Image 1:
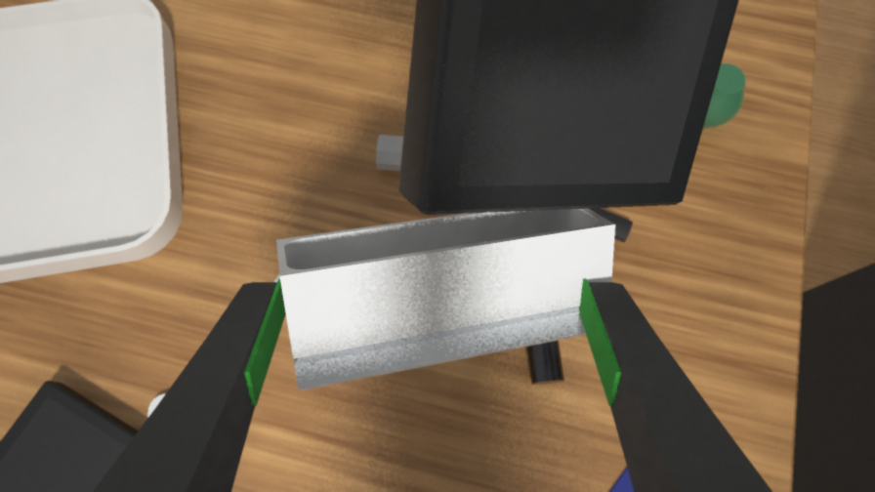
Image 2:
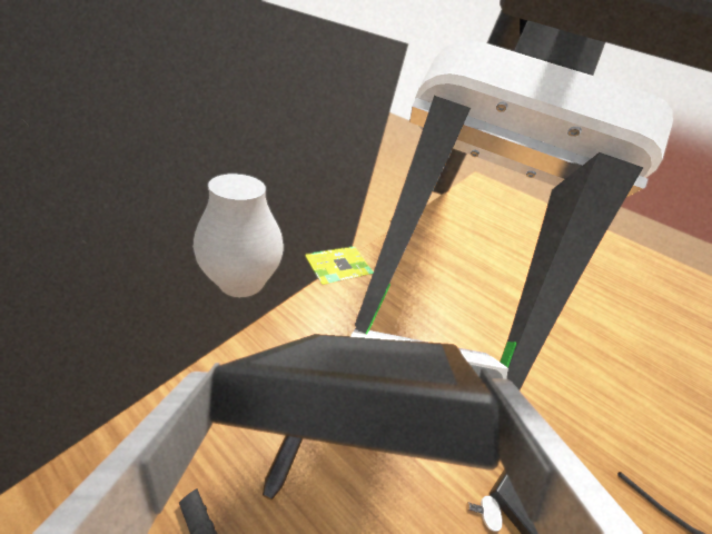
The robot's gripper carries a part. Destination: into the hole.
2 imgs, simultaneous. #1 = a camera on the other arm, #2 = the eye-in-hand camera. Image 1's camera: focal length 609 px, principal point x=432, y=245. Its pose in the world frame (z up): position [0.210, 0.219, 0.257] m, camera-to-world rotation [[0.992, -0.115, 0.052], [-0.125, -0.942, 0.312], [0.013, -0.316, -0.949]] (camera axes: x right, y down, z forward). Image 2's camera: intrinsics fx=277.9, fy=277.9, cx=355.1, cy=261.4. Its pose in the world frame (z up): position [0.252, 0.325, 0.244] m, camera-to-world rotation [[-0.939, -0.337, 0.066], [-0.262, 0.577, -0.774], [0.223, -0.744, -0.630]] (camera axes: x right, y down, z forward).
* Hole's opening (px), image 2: x=423, y=375
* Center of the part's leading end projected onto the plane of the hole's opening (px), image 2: x=380, y=349
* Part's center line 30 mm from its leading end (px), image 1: x=581, y=30

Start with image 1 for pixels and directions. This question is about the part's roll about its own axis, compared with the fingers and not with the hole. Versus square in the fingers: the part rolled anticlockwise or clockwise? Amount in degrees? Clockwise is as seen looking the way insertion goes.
Clockwise, 1°
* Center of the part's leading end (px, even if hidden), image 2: x=380, y=353
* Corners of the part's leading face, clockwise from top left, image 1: x=401, y=195, x=643, y=189, x=678, y=204, x=424, y=215

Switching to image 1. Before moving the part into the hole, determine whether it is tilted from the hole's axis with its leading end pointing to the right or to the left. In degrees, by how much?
Left, 9°

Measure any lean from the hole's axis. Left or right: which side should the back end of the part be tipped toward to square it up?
Left
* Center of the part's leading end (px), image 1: x=548, y=200
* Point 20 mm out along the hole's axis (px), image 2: x=432, y=396
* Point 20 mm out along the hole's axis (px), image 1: x=439, y=128

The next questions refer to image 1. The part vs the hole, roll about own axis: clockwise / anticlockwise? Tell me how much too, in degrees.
Anticlockwise, 8°

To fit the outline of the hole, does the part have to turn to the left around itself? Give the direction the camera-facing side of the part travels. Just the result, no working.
Yes
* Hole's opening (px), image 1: x=444, y=232
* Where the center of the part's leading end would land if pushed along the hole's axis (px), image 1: x=548, y=229
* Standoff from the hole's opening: 5.8 mm
